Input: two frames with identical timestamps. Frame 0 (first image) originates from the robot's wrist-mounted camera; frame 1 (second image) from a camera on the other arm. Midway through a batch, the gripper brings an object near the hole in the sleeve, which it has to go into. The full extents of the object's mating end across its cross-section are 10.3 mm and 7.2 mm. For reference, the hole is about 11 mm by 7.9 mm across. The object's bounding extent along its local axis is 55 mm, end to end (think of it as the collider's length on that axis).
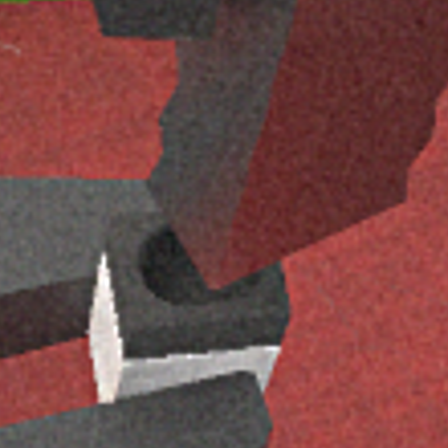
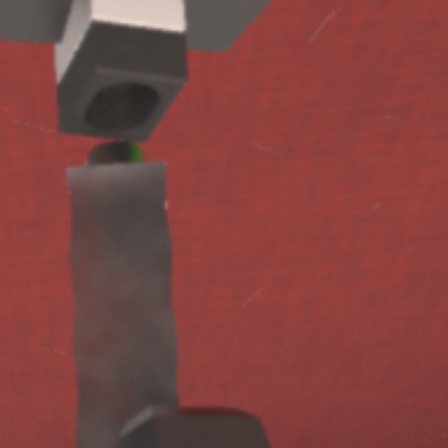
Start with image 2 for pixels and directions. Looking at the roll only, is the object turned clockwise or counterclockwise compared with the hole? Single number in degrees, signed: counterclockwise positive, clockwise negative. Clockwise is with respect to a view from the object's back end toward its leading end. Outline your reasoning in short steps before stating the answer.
Across its leading end, its midline runs from [88, 163] to [144, 159]
Matched to the hole, that would run from [89, 158] to [142, 164]
So it's rolled about 20° counterclockwise
Answer: 20
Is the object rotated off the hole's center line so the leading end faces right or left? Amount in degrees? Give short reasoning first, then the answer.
Leading end at [116, 161]
30 mm back along its center line: [127, 393]
If it were straight, that would be at [127, 393]
The difference has a component of 0.0 px right
At about 8.87 px/mm, that's 0.0 / 8.87 = 0.0 mm
Its back end leans asin(0.0 / 30) = 0° that way
Answer: 0 degrees
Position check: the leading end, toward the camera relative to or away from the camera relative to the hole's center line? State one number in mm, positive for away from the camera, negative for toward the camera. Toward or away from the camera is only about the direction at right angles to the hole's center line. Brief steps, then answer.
Image 2: leading end at [116, 161], hole at [121, 109]
Image 1: leading end at [265, 225], hole at [201, 262]
Let g be the gap along the axis, d the offset away from image 2's camera, and s the offset to the right in image 2
s ≈ -0.9 mm
In image 2 it looks 6.2 mm out along the axis: 0.85 g + 0.52 d = 6.2
In image 1 it looks 4.6 mm across the axis (right is positive): 0.72 d - 0.69 s = 4.6
Solving: g = 3.9 mm, d = 5.5 mm
Answer: 5.5
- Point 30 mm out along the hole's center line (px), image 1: [251, 80]
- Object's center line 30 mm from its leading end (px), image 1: [325, 36]
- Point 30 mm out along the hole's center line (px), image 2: [133, 343]
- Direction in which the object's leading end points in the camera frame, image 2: [-0.01, -0.93, 0.38]
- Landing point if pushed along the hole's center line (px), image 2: [114, 133]
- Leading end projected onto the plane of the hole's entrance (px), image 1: [259, 246]
